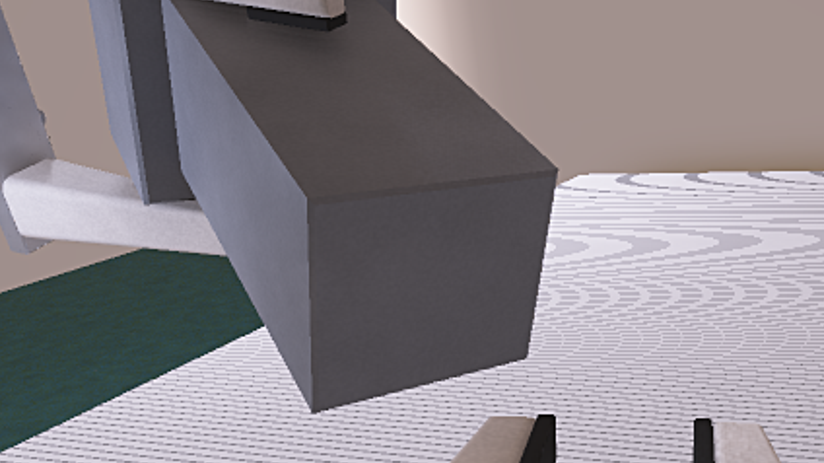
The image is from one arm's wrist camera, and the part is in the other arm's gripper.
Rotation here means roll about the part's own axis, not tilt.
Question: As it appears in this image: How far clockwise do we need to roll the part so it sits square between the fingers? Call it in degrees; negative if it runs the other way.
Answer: -6
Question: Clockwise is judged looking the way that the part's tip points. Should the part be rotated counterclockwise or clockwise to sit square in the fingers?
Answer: Clockwise
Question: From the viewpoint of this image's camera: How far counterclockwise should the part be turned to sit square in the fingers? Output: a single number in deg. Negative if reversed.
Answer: 6
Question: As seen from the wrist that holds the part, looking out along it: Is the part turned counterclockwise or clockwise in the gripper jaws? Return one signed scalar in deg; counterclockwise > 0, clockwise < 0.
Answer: 6
